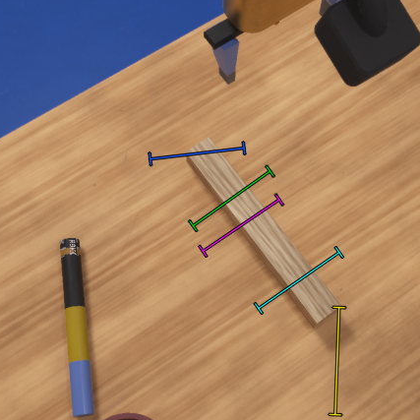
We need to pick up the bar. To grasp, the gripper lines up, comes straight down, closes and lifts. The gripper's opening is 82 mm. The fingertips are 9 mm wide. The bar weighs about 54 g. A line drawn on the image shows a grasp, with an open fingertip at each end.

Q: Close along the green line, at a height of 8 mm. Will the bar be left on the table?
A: No
